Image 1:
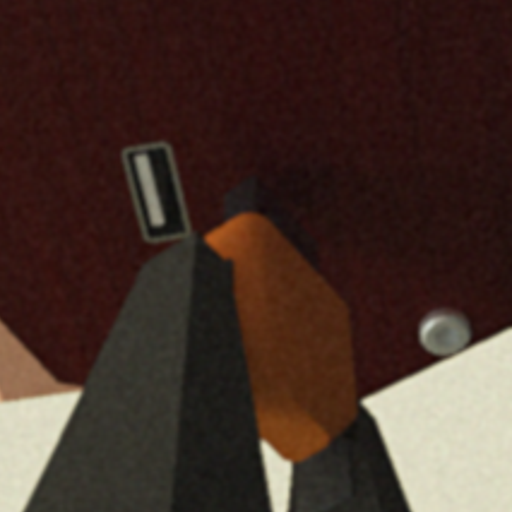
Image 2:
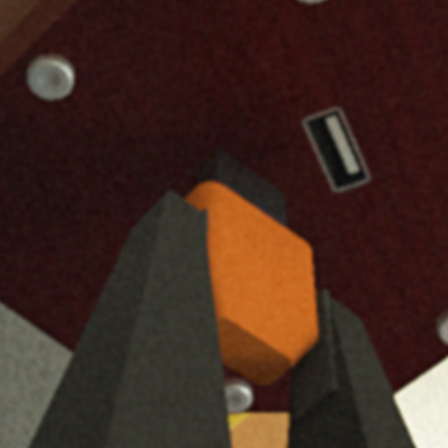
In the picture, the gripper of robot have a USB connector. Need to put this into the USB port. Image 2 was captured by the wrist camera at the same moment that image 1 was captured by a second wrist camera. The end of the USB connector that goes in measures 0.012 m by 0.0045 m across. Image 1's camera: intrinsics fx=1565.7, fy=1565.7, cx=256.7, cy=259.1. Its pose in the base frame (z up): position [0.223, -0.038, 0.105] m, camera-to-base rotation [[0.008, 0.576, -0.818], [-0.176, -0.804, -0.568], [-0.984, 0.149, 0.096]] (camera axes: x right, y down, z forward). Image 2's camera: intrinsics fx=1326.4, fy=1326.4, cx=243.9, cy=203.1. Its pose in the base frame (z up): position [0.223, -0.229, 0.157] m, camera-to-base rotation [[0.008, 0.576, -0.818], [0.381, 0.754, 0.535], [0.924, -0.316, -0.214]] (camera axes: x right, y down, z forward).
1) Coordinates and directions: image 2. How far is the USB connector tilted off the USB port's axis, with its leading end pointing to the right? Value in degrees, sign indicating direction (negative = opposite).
0
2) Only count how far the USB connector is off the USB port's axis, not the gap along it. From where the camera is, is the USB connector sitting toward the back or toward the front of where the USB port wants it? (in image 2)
back
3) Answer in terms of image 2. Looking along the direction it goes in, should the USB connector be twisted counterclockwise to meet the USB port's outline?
No.
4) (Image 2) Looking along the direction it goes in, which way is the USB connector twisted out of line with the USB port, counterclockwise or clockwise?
It's twisted 27° counterclockwise out of line.
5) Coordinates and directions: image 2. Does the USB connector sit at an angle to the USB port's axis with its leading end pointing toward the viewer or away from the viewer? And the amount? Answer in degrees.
0 deg
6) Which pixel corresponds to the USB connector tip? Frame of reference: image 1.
(271, 218)
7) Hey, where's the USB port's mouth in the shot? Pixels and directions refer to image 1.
(156, 193)
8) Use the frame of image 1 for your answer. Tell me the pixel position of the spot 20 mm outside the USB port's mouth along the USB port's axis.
(148, 296)
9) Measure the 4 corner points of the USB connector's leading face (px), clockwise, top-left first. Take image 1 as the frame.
(223, 193), (255, 172), (319, 242), (287, 261)
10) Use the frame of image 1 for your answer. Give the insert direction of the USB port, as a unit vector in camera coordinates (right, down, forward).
[-0.01, -0.58, 0.82]
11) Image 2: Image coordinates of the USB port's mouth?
(336, 150)
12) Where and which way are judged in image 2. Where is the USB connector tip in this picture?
(241, 180)
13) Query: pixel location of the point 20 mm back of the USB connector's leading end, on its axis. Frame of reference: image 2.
(242, 271)
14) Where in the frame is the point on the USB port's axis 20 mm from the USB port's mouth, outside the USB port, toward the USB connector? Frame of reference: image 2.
(347, 237)
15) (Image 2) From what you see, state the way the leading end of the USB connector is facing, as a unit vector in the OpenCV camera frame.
[-0.01, -0.58, 0.82]
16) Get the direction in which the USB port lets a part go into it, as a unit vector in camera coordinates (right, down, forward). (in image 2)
[-0.01, -0.58, 0.82]
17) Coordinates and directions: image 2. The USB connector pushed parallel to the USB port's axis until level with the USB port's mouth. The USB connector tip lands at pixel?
(241, 163)
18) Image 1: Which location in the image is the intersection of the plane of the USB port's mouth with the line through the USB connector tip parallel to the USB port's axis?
(271, 198)
